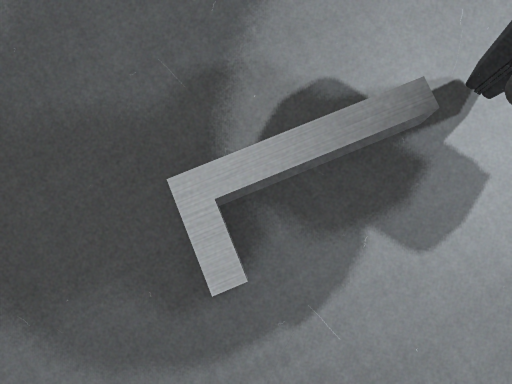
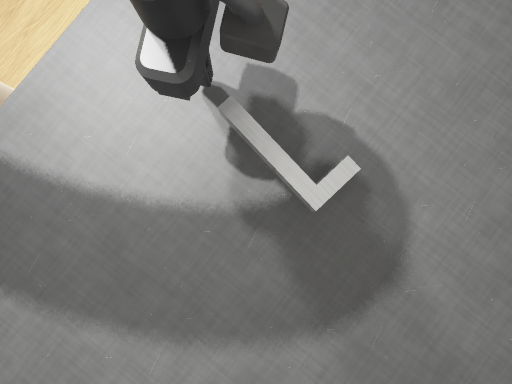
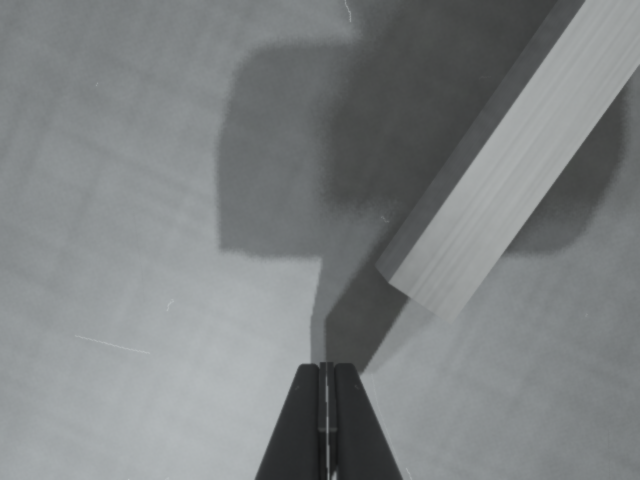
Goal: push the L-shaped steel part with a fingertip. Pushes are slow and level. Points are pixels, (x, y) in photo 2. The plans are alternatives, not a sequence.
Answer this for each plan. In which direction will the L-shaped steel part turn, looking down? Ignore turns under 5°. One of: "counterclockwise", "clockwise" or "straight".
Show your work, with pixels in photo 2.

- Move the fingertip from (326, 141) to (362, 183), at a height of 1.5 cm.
Center of mass: (287, 160)
Looking along the push, its line passes 4.1 cm left of the center of mass.
Pushing on the left turns it clockwise.
Answer: clockwise

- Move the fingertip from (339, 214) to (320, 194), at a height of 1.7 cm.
Center of mass: (287, 160)
The line of the push goes through the center of mass.
That leaves almost no lever to turn it.
Answer: straight

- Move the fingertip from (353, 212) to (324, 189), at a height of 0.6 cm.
Center of mass: (287, 160)
Looking along the push, its line passes 0.1 cm right of the center of mass.
That leaves almost no lever to turn it.
Answer: straight

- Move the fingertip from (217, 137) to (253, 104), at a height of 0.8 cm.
Center of mass: (287, 160)
Looking along the push, its line passes 6.4 cm left of the center of mass.
Pushing on the left turns it clockwise.
Answer: clockwise

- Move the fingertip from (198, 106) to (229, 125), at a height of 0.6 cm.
Center of mass: (287, 160)
Looking along the push, its line passes 0.1 cm left of the center of mass.
That leaves almost no lever to turn it.
Answer: straight

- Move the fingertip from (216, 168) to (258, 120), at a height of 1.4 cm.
Center of mass: (287, 160)
Looking along the push, its line passes 4.7 cm left of the center of mass.
Pushing on the left turns it clockwise.
Answer: clockwise

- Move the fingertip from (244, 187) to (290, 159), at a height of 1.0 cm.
Center of mass: (287, 160)
Looking along the push, its line passes 0.1 cm right of the center of mass.
That leaves almost no lever to turn it.
Answer: straight

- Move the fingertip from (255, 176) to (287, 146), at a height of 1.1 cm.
Center of mass: (287, 160)
Looking along the push, its line passes 0.9 cm left of the center of mass.
Pushing on the left turns it clockwise.
Answer: clockwise
